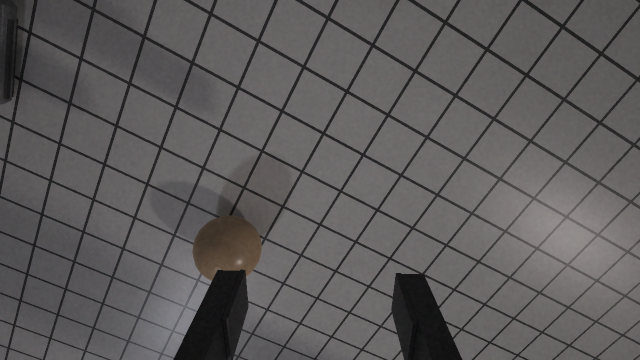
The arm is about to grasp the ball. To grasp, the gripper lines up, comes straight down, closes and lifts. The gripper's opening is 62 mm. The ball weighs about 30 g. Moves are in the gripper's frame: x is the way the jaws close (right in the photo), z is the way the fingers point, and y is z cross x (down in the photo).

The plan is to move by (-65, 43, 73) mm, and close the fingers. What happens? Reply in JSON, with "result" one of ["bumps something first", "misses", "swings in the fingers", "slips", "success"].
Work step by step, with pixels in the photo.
Open fingertips: (180, 264) and (270, 266)
Their height above the table: 27 mm
Way in: clear.
The fingers overlap it by 18 mm from their tips.
Width at the pads: 43 mm
Once gripped, the pads press on it about 10° from head-on.
Weight: about 30 g
Center of mass: (228, 248), 10 mm horizontally from the middle of where it's gripped
The pads can hold that.
Answer: {"result": "success"}

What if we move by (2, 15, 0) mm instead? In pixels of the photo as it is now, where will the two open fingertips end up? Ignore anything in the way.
(253, 316) and (393, 319)

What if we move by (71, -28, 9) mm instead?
(416, 223) and (565, 226)

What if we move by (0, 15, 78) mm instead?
(274, 227) and (367, 228)

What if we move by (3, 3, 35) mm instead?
(268, 247) and (385, 250)
